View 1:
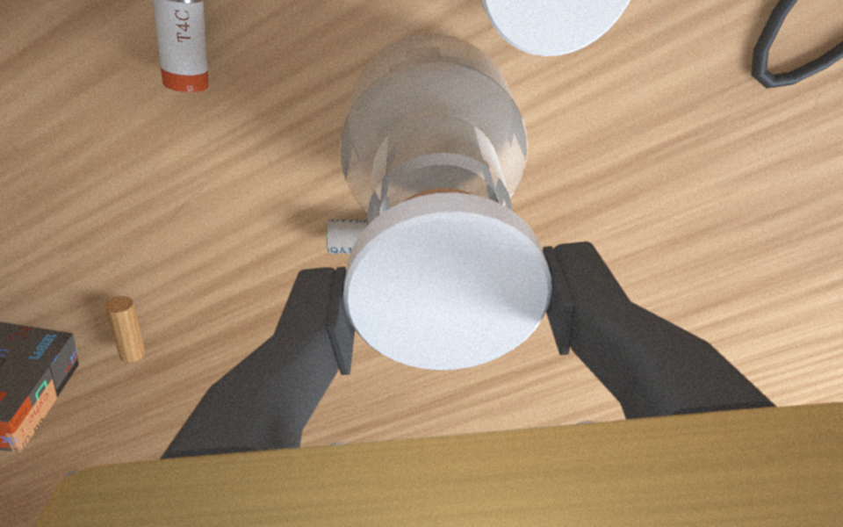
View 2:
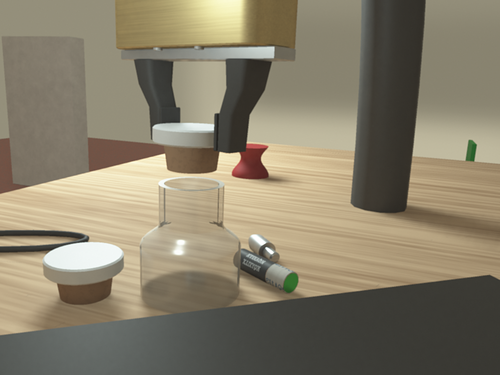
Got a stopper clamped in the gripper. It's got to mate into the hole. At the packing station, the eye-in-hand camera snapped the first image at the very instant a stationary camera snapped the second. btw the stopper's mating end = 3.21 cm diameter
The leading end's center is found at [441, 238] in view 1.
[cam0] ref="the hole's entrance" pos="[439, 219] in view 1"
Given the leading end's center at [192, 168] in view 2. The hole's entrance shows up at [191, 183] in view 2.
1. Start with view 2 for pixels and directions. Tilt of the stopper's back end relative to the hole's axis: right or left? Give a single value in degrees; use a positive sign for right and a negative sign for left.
0
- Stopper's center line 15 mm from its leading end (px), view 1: [445, 275]
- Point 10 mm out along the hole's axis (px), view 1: [442, 241]
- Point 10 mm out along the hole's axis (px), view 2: [192, 166]
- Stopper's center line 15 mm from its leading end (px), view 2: [192, 143]
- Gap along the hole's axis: 9 mm
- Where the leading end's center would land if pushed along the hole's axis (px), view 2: [191, 183]
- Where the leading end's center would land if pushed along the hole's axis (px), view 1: [439, 219]
